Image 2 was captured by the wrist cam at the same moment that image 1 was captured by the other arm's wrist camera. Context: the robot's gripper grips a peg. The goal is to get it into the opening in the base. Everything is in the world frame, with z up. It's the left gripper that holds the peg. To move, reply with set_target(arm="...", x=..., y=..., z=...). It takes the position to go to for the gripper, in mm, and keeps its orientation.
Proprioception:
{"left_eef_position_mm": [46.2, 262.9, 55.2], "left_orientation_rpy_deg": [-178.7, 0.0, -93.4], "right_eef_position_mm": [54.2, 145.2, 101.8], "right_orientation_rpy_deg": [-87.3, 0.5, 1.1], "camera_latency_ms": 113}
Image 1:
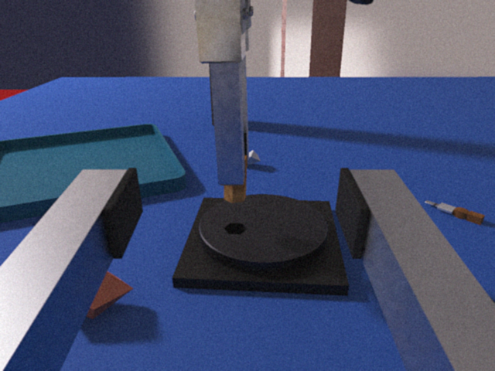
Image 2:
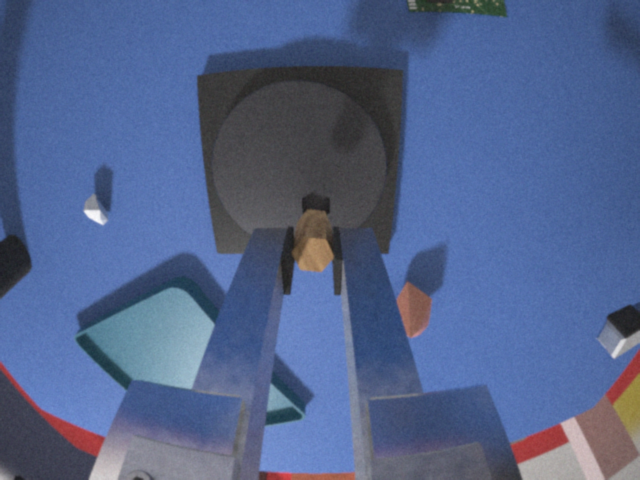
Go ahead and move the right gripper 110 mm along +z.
set_target(arm="right", x=54.2, y=145.2, z=211.8)
